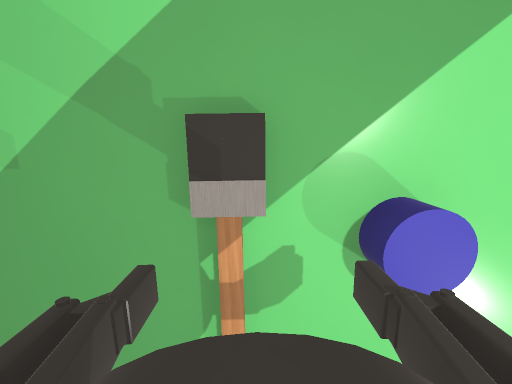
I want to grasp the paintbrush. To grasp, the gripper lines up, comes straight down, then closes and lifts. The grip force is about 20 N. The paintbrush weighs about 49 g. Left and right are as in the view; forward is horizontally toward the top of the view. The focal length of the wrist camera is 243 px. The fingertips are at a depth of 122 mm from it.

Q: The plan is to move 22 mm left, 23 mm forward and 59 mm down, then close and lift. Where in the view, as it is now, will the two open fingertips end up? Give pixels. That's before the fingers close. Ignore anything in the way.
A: [155, 208] and [292, 206]

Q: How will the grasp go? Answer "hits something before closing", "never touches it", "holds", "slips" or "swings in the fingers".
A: holds

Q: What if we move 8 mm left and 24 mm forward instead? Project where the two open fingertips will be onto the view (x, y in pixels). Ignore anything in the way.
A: [136, 238] and [340, 234]

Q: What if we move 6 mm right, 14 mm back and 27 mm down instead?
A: [185, 278] and [343, 275]

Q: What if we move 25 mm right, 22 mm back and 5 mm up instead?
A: [206, 328] and [402, 324]

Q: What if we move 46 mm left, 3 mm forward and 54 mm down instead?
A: [122, 238] and [260, 235]
